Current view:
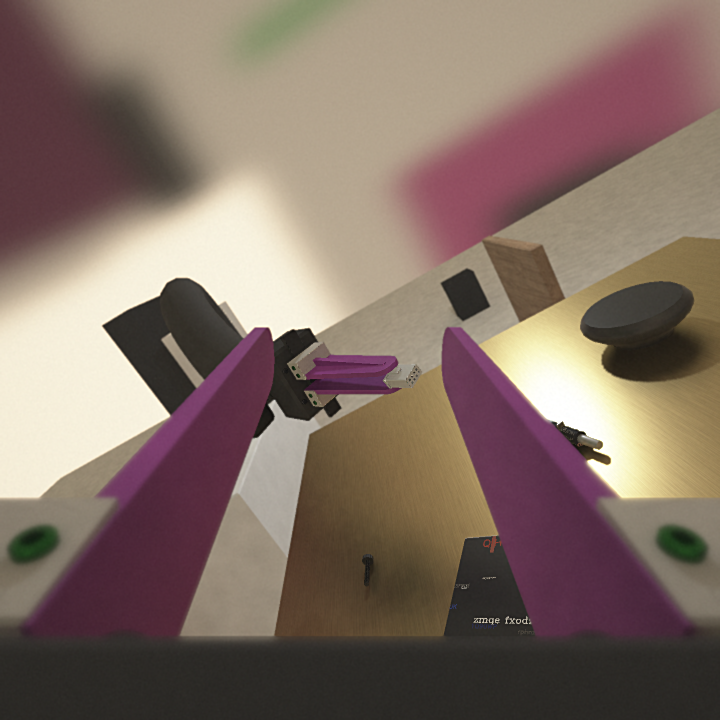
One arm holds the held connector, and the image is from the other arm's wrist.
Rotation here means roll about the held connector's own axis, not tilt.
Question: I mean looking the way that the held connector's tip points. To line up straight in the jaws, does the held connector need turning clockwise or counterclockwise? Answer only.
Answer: counterclockwise
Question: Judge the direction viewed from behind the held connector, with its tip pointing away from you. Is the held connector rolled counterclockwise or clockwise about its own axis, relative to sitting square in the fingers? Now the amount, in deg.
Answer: clockwise, 13°
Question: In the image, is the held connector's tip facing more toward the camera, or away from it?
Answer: toward
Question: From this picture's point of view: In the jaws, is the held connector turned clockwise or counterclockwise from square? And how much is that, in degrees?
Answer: counterclockwise, 13°
